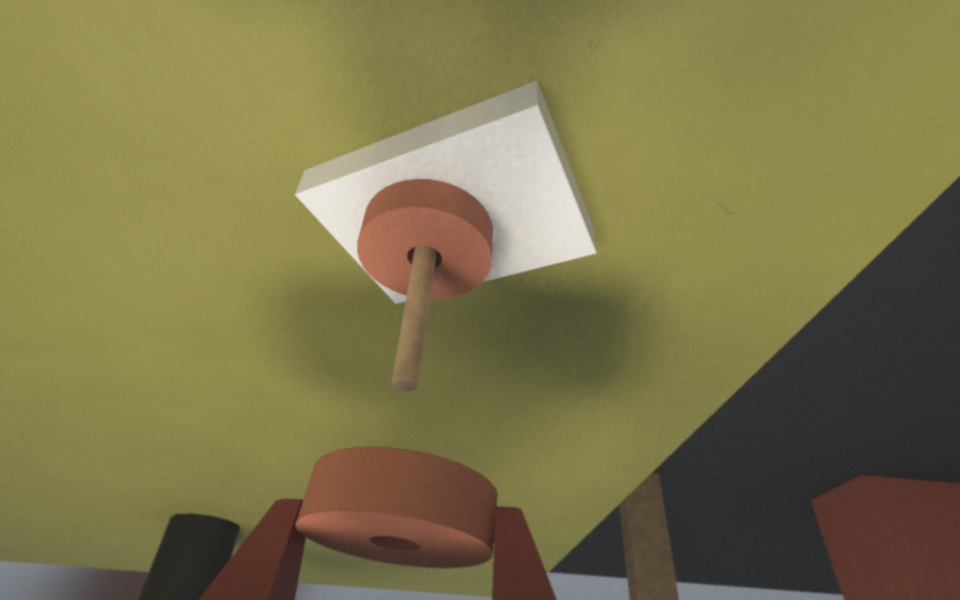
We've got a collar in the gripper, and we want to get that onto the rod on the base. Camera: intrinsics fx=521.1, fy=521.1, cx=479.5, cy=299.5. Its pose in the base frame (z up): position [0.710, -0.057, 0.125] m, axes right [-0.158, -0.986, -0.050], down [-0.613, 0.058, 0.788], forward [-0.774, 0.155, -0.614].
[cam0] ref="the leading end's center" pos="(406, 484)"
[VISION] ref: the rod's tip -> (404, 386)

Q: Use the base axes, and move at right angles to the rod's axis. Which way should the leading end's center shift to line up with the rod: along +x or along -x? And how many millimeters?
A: +x, 0.3 mm

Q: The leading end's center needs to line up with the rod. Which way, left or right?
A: Left

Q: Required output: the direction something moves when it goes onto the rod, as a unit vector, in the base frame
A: [0.00, 0.00, -1.00]

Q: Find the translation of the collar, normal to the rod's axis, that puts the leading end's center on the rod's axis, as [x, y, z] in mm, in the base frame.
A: [0.3, 3.7, 0.0]

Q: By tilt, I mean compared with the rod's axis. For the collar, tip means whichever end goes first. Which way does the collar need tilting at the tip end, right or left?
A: Left

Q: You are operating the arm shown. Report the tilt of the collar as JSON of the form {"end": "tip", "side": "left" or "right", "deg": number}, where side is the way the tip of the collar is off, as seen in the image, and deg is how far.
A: {"end": "tip", "side": "right", "deg": 3}

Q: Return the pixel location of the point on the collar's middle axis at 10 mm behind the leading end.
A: (396, 534)

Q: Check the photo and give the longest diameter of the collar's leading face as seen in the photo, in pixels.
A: 185 px

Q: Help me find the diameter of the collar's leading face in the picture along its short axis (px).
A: 62 px

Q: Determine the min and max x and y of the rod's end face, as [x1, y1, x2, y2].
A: [393, 380, 415, 391]

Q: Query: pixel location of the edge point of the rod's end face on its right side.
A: (415, 387)

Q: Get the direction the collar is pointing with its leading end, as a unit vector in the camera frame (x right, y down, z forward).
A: [0.11, -0.78, 0.62]

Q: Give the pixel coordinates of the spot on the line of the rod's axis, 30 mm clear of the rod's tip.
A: (384, 515)

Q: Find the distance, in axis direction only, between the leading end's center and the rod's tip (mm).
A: 23.5 mm

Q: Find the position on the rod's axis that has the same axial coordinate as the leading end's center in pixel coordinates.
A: (389, 484)

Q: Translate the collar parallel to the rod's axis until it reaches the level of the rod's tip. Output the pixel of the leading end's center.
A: (419, 386)
